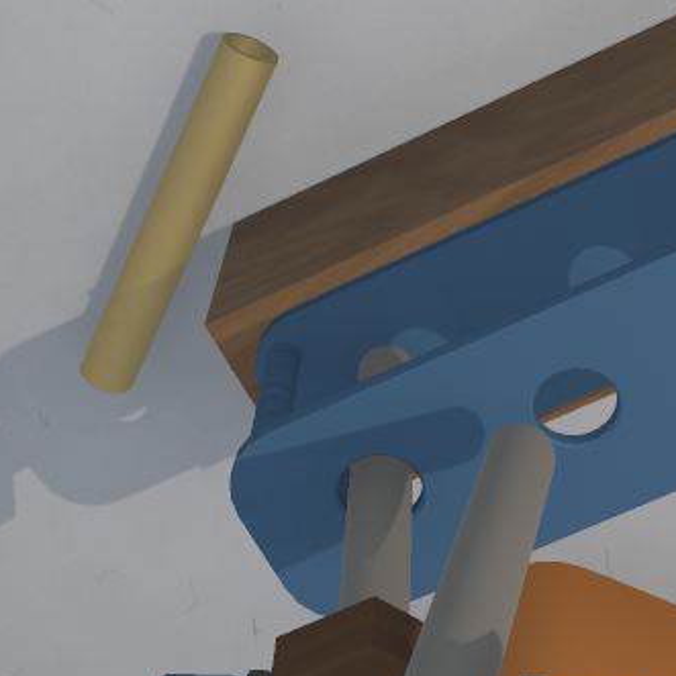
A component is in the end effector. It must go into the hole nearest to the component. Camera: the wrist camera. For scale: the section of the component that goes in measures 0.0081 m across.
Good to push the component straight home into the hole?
Not yet. Swing the component's rear end 10 deg right and 8 deg to the far side, pivoting on its tip. Move the component 7.3 mm right and 1.1 mm to the far side. Then guide it straight in.
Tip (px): (521, 456)
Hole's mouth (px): (576, 408)
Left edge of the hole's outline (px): (533, 413)
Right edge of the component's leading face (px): (555, 455)
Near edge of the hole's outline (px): (571, 371)
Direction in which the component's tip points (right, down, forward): [0.20, -0.24, 0.95]
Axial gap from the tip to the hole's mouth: 10.6 mm
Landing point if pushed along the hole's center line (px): (517, 408)
